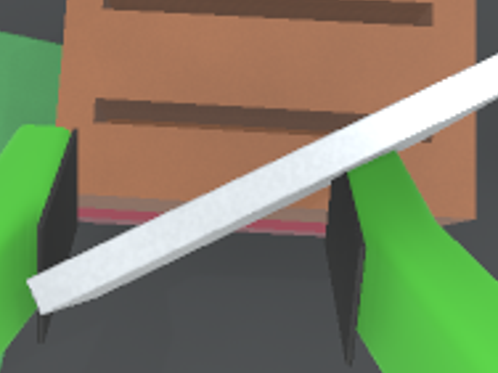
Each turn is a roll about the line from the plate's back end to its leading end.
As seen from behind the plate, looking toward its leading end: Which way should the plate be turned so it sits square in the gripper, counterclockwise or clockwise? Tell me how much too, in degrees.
clockwise, 29°
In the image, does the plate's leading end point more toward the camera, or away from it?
away
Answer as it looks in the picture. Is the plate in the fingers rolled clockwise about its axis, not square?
no
